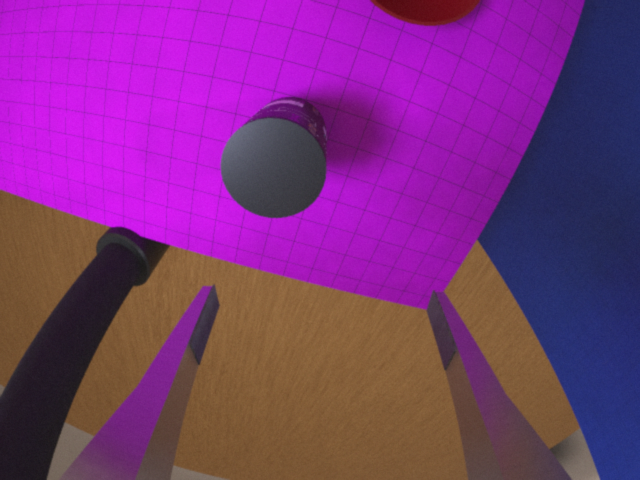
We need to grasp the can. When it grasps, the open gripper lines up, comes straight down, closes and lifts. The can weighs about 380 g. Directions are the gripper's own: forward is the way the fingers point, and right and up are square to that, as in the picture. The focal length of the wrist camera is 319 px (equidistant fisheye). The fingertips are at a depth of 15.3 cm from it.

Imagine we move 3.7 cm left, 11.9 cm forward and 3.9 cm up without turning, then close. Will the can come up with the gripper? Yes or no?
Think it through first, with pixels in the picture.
Open fingertips: (210, 149) and (348, 149)
Their height above the table: 8.2 cm
Way in: clear.
The fingers overlap it by 2.8 cm from their tips.
Width at the pads: 7.3 cm
Once gripped, the pads press on it head-on.
Weight: about 380 g
Center of mass: (282, 148), 0.8 cm horizontally from the middle of where it's gripped
The pads can hold that.
Answer: Yes

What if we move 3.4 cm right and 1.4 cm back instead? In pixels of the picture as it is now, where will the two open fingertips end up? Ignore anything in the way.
(281, 319) and (496, 316)

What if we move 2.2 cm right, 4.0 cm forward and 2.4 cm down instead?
(274, 281) and (437, 284)

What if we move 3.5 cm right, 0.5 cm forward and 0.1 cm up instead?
(286, 290) and (485, 291)

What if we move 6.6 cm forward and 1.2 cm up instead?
(242, 213) and (407, 217)

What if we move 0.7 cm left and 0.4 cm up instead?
(202, 288) and (417, 295)

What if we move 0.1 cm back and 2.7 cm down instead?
(226, 331) and (418, 336)

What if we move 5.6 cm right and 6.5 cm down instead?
(324, 373) and (480, 366)

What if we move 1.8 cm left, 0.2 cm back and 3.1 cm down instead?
(198, 335) and (386, 343)
